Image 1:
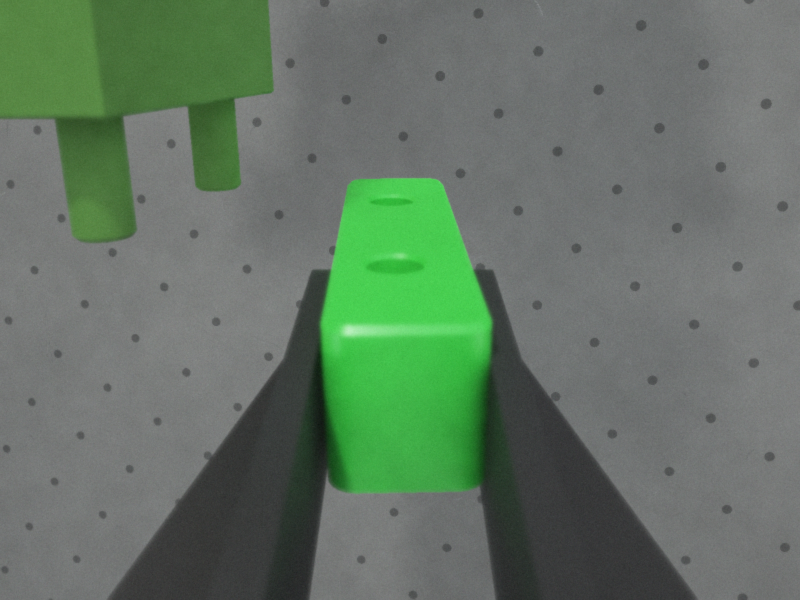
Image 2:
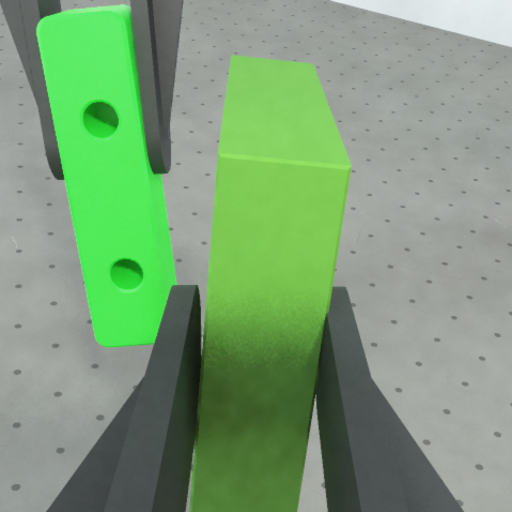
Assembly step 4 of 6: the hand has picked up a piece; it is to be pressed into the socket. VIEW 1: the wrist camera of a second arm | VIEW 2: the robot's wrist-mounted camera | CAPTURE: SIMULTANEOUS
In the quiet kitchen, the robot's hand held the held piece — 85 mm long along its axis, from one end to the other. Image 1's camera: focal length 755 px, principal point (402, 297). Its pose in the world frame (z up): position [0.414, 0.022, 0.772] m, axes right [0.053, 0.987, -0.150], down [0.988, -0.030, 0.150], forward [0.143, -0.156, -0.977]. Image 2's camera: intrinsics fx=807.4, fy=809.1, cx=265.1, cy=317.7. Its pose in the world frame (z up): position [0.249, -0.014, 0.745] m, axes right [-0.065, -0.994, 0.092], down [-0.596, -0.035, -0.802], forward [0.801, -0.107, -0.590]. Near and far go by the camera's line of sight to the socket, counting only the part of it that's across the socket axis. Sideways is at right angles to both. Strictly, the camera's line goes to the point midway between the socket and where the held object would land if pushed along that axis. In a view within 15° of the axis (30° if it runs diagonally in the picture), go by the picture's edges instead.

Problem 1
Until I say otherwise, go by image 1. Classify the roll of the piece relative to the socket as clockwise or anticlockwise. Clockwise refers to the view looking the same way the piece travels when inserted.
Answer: Clockwise
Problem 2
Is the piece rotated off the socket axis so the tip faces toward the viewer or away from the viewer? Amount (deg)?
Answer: Toward, 3°
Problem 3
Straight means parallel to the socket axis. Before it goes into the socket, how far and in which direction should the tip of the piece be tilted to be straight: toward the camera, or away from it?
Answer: 3° away from the camera
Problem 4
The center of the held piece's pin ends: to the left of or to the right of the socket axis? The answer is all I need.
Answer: Left
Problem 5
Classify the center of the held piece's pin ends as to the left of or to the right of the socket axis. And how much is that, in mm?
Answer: Left, 34.4 mm
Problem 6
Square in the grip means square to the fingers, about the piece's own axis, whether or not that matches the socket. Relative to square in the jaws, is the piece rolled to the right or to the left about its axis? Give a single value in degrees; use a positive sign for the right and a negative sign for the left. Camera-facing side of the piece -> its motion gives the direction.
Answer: -5
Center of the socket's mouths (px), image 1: (393, 227)
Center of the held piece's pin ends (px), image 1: (170, 208)
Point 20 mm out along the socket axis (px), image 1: (392, 99)
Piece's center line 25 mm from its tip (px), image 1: (152, 36)
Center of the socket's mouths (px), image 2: (113, 201)
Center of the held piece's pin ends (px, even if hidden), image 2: (257, 177)
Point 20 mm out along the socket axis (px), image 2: (97, 227)
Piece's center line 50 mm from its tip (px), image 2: (258, 265)
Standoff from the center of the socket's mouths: 4.3 mm
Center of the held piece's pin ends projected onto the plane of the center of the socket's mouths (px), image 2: (257, 172)
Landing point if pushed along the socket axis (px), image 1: (173, 235)
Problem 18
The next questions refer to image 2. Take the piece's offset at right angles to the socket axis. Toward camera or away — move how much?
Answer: 18.1 mm away from the camera.
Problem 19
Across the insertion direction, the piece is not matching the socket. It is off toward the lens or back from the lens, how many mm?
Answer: Toward the lens, 18.1 mm.
